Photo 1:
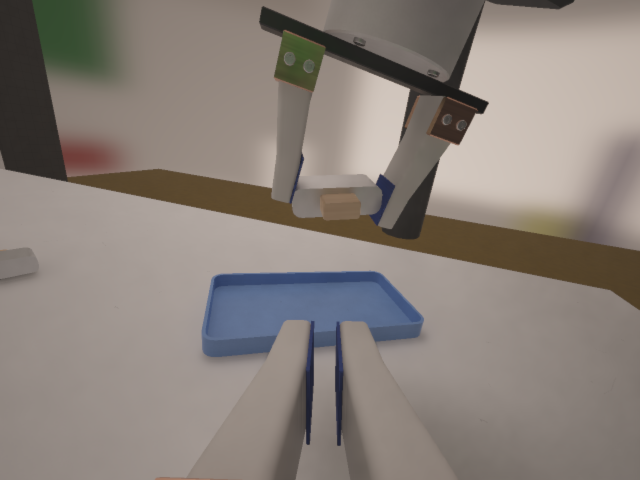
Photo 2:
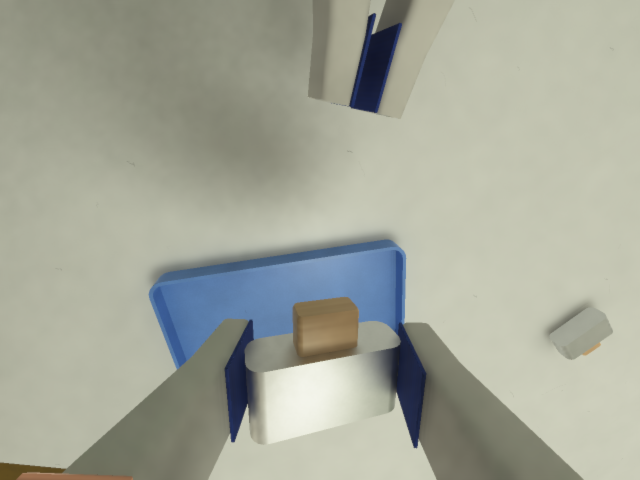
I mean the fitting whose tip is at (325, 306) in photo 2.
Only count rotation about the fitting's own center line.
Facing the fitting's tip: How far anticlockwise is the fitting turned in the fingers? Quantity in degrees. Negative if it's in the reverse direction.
18

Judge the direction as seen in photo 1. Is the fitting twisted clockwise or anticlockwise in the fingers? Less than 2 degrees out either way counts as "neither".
Anticlockwise

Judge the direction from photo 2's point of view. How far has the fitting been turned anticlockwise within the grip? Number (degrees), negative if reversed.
18

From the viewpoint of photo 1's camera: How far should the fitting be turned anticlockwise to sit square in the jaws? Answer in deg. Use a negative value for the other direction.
-18
